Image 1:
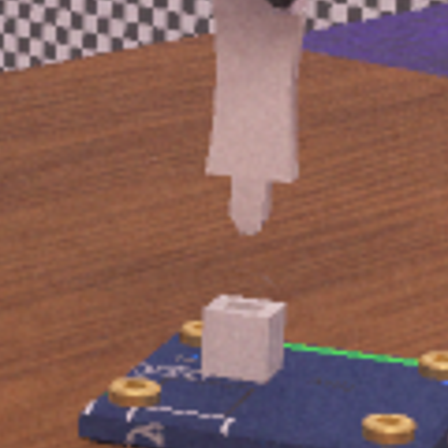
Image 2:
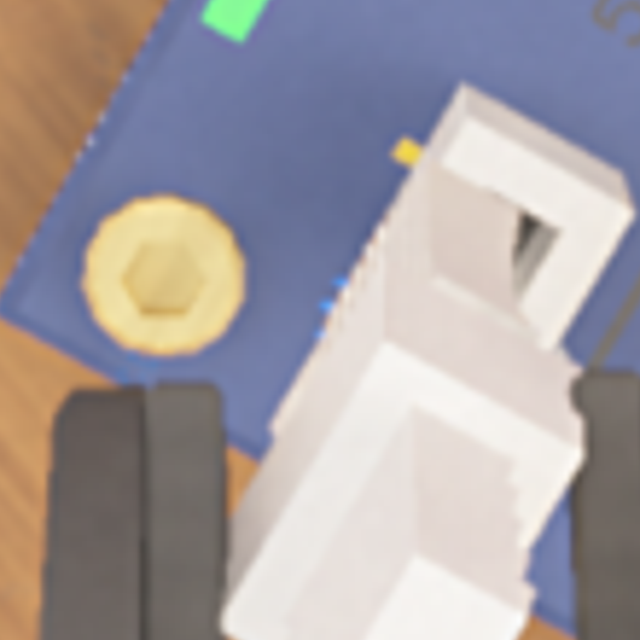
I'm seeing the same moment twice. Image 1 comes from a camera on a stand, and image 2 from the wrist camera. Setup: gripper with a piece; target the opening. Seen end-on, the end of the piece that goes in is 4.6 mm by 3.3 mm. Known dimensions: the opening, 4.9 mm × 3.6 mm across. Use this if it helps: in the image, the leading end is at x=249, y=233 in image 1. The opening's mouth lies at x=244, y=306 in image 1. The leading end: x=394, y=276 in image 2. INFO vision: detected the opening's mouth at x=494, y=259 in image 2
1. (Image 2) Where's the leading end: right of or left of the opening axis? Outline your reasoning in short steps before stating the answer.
Leading end at x=394, y=276, opening at x=494, y=259
Gap along the axis ≈ 8.9 mm
Pushed straight in, it lands at x=393, y=233
Its miss has a component of 101.1 px left
Scale that way ≈ 24.7 px/mm
Offset = 101.1 / 24.7 = 4.1 mm
Answer: left
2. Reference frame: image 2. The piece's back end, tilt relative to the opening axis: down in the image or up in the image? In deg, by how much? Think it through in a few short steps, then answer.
Leading end at x=394, y=276
50 mm back along its center line: x=401, y=624
If it were straight, that would be at x=404, y=620
The difference has a component of 4.2 px down in the image
At about 34.82 px/mm, that's 4.2 / 34.82 = 0.1 mm
Its back end leans asin(0.1 / 50) = 0° that way
Answer: 0°
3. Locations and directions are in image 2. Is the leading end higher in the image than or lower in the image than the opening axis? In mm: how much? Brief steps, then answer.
Leading end at x=394, y=276, opening at x=494, y=259
Gap along the axis ≈ 8.9 mm
Pushed straight in, it lands at x=393, y=233
Its miss has a component of 26.5 px up in the image
Scale that way ≈ 24.27 px/mm
Offset = 26.5 / 24.27 = 1.1 mm
Answer: higher, 1.1 mm
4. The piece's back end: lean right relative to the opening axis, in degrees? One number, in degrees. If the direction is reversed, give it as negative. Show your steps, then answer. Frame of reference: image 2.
Leading end at x=394, y=276
50 mm back along its center line: x=401, y=624
If it were straight, that would be at x=404, y=620
The difference has a component of 3.3 px left
At about 35.93 px/mm, that's 3.3 / 35.93 = 0.1 mm
Its back end leans asin(0.1 / 50) = 0° that way
Answer: 0
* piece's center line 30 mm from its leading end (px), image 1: x=260, y=9
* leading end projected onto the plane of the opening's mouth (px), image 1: x=245, y=297
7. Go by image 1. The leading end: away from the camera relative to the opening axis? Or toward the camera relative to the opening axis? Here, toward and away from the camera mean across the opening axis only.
away
